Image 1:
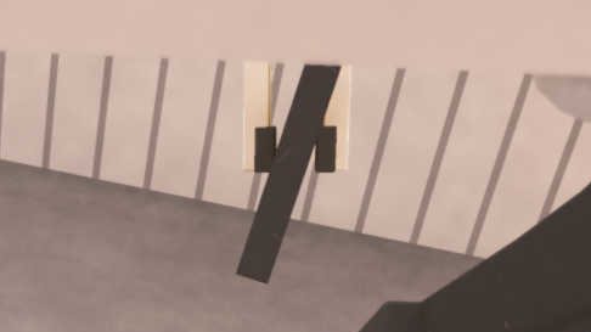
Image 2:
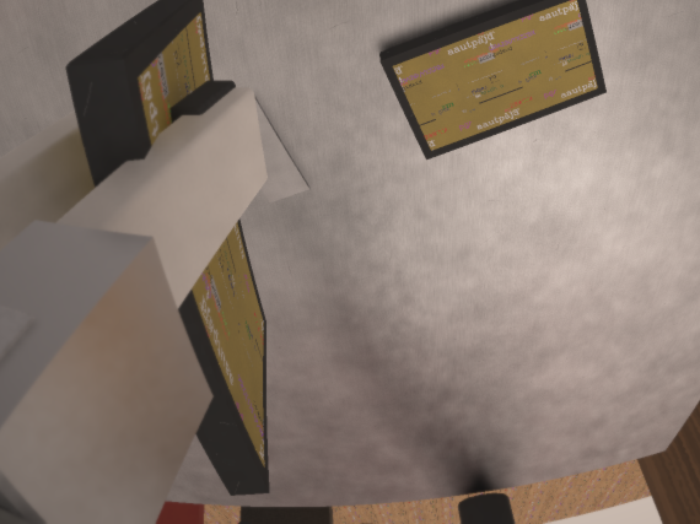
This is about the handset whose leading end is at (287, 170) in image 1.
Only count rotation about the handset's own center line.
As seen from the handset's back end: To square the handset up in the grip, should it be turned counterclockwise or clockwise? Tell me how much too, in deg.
Clockwise, 17°
